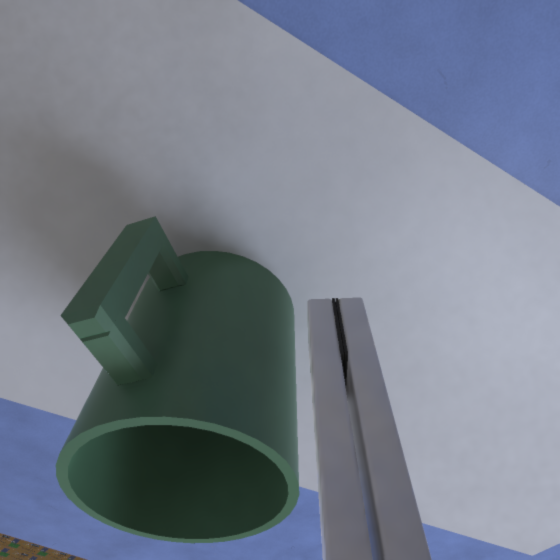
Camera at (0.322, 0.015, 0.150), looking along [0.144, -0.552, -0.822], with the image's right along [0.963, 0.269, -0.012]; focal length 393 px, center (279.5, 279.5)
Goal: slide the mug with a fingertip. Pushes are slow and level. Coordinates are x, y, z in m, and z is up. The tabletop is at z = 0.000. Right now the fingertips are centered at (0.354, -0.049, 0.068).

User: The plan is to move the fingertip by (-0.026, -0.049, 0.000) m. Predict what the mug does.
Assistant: It slides along with almost no turn.

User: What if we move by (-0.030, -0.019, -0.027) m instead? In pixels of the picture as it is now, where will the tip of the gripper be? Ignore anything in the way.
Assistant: (224, 288)
